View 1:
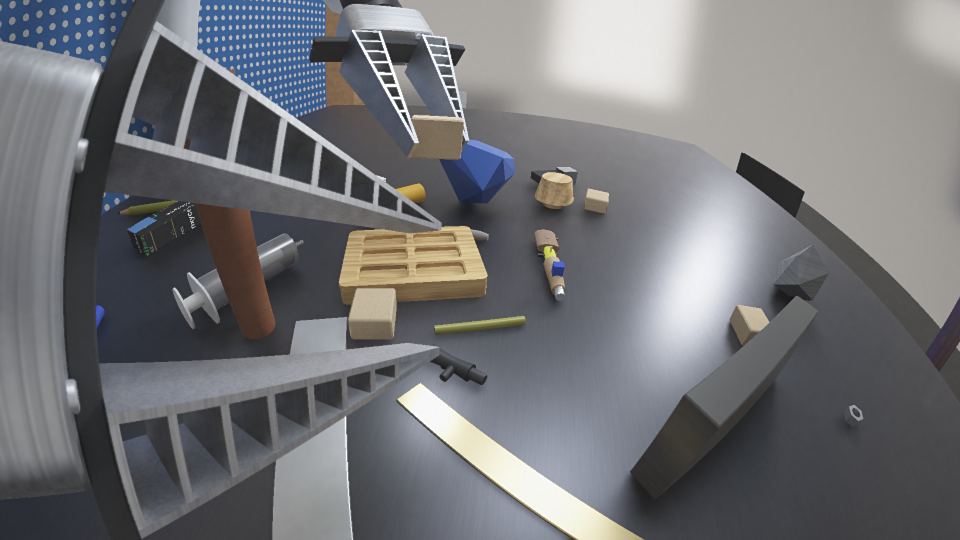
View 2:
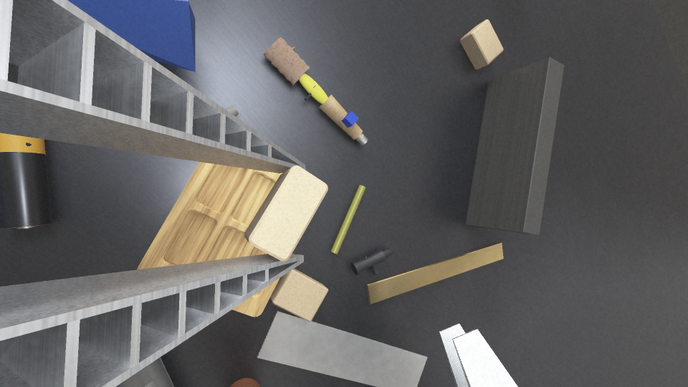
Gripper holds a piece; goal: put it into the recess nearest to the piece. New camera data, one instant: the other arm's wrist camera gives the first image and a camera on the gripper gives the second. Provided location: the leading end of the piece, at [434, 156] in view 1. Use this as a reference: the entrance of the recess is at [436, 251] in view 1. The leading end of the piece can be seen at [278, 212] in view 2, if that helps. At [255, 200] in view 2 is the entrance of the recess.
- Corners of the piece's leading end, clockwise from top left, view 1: [411, 153], [457, 155], [459, 160], [410, 157]
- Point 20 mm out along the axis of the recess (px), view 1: [437, 225]
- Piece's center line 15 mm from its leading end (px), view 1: [436, 131]
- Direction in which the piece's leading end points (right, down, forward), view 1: [-0.11, 0.87, 0.49]
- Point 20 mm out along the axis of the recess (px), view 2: [260, 201]
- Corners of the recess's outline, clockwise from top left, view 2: [256, 171], [278, 183], [254, 228], [230, 217]
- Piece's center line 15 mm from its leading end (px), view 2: [285, 212]
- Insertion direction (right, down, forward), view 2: [-0.39, -0.02, 0.92]
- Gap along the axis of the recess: 0.0675 m
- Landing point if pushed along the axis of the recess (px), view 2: [256, 205]
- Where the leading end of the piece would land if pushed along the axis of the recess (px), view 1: [433, 253]
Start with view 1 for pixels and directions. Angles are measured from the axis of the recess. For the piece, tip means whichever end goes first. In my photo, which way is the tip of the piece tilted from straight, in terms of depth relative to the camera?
Toward the camera
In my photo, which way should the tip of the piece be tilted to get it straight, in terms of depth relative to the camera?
Away from the camera
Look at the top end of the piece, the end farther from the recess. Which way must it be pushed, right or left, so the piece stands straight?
Left
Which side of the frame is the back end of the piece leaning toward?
Right
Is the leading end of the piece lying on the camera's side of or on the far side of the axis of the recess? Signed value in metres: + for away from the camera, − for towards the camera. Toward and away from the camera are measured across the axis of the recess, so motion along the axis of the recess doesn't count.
-0.0024
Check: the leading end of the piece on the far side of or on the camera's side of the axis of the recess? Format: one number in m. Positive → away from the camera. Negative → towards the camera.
-0.0024
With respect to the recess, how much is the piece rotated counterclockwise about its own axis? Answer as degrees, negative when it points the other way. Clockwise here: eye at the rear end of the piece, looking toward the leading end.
-4
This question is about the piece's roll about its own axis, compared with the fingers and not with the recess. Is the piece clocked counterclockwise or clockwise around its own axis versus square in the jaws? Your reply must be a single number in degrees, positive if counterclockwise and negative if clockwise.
-30
